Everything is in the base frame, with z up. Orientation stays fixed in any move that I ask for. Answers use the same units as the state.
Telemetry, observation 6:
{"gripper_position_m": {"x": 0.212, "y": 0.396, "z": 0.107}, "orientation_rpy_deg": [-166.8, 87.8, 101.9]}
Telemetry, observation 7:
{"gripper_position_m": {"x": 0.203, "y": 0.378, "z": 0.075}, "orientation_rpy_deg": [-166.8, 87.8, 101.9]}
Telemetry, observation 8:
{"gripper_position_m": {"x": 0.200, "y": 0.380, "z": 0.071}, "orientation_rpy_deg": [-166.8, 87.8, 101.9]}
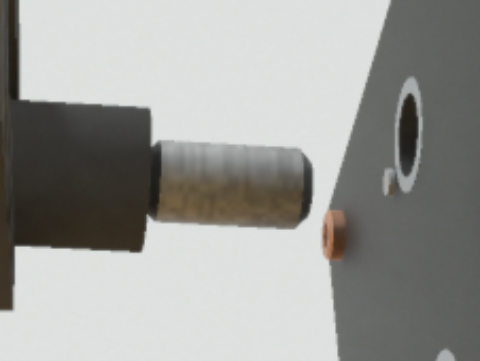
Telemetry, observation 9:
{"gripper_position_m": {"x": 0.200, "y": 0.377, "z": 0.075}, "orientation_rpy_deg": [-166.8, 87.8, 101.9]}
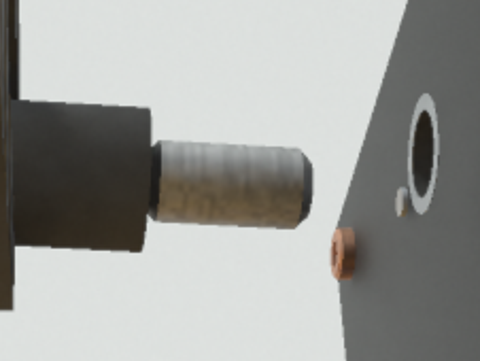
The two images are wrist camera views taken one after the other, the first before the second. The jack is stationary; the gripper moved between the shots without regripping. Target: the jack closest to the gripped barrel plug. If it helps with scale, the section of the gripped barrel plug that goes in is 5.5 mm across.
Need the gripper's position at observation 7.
{"x": 0.203, "y": 0.378, "z": 0.075}
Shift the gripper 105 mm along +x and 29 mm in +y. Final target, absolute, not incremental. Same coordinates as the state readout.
{"x": 0.305, "y": 0.406, "z": 0.075}
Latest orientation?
[-166.8, 87.8, 101.9]
